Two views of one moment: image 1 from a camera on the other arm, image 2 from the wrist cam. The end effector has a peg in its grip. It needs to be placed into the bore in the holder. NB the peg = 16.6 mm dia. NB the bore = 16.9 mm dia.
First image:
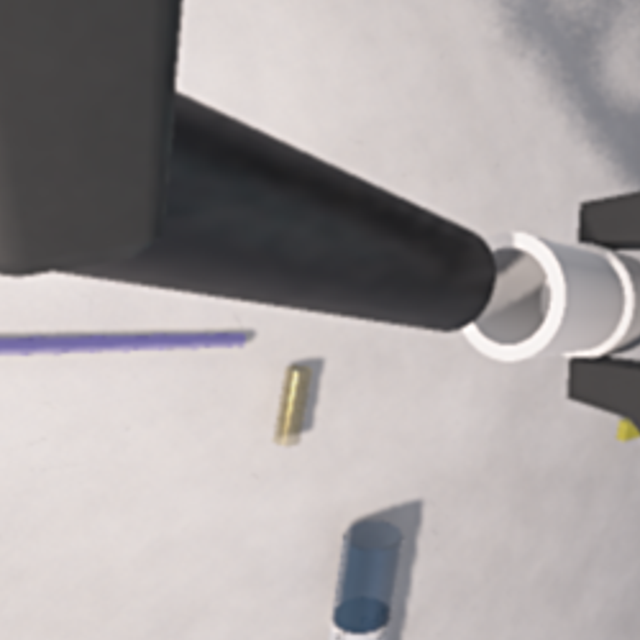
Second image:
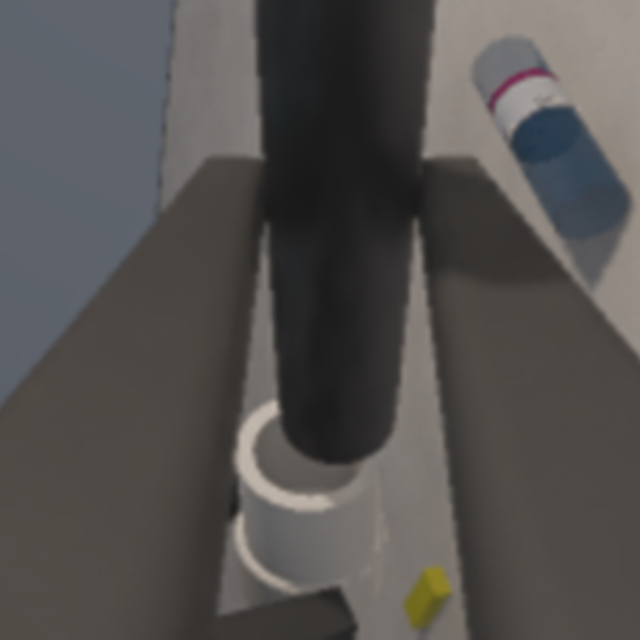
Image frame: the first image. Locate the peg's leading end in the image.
(449,278)

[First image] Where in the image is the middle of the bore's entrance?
(507,296)

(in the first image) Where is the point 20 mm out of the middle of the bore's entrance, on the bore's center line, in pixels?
(430,291)

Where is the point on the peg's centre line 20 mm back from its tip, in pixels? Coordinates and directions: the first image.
(356,250)

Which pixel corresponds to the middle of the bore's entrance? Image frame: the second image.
(309,450)

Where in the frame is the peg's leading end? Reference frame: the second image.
(337,415)

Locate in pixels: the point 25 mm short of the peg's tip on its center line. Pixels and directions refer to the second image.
(339,334)

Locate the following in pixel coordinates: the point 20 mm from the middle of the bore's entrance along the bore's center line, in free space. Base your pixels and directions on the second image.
(308,379)

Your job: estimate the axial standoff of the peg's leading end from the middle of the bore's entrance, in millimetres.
11.4

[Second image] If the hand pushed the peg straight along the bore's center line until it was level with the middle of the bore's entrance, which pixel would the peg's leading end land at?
(336,453)

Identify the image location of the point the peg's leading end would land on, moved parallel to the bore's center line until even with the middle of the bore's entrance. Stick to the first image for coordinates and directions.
(490,283)

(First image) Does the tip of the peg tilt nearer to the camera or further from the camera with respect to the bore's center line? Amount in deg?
2.7° further

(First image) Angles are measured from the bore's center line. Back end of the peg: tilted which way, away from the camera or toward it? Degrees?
Toward the camera, 2.7°

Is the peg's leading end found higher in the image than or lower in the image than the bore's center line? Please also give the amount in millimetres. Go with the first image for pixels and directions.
2.0 mm higher

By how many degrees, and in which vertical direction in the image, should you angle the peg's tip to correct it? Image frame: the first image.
6.6° up

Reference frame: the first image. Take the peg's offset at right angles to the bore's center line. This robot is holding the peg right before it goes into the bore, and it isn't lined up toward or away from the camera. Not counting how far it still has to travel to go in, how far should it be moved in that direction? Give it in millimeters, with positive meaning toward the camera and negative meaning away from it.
+3.5 mm

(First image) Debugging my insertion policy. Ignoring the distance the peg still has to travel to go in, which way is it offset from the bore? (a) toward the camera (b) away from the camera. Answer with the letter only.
b

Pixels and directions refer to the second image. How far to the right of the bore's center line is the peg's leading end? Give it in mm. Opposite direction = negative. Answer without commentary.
4.0

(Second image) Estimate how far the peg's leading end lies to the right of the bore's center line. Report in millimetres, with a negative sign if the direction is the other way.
4.0
